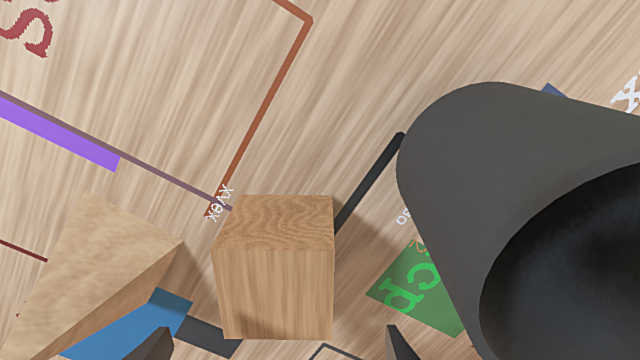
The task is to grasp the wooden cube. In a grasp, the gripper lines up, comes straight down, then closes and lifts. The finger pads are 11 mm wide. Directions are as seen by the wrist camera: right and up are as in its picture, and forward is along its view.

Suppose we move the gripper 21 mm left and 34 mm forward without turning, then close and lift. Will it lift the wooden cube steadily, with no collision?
No
